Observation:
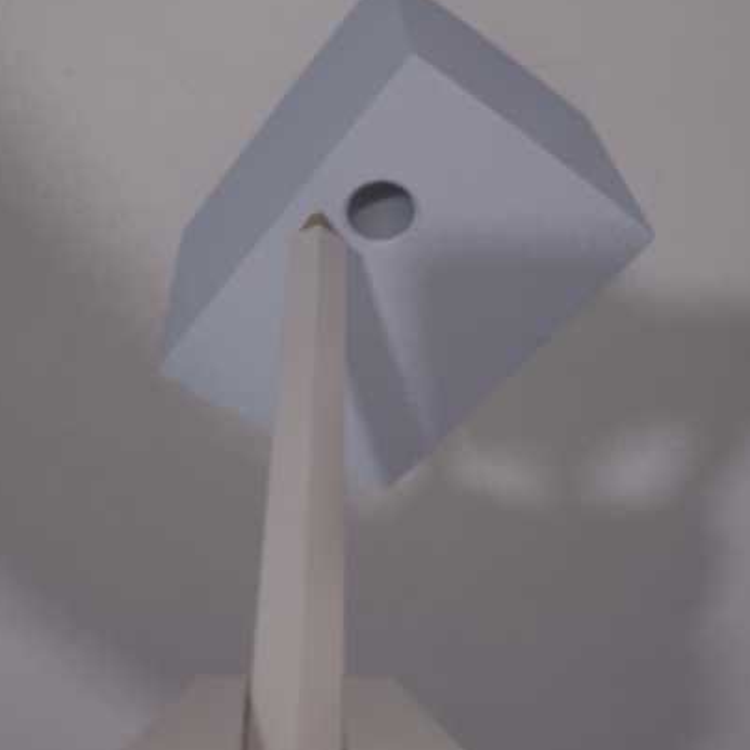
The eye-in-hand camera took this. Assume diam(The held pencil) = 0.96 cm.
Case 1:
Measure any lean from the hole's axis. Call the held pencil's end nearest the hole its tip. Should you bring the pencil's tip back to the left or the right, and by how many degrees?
The left, 2°
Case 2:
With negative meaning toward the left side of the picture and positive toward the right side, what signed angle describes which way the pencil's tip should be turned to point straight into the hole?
-2°
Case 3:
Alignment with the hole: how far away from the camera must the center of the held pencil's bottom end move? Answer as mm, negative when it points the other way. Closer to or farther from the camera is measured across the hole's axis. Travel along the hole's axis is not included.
2
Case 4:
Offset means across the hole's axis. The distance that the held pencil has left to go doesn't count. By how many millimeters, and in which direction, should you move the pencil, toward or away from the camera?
2 mm away from the camera
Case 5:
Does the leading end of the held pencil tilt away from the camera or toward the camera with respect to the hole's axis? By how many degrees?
away, 1°
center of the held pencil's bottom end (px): [318, 211]
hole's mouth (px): [381, 214]
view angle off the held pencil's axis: 29°
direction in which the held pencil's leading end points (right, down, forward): [0.04, -0.59, 0.81]
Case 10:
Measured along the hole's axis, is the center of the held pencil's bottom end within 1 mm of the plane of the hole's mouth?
yes
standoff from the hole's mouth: 0 mm
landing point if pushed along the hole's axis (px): [318, 210]
